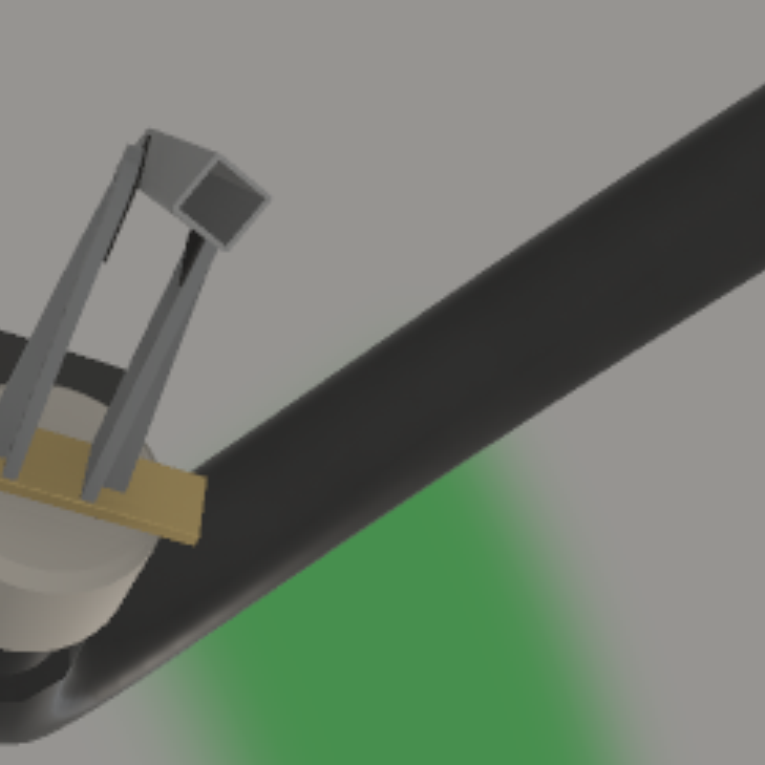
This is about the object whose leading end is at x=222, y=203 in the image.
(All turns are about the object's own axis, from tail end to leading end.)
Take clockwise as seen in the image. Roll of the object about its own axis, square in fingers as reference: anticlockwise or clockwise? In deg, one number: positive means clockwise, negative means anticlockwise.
19.9
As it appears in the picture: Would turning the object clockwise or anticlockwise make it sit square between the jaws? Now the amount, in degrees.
Anticlockwise, 19.9°
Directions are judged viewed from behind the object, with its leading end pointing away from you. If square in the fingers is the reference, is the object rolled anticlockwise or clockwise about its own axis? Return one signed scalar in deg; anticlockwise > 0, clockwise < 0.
19.9
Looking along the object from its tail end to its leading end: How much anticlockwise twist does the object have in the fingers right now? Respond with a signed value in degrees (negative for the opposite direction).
19.9
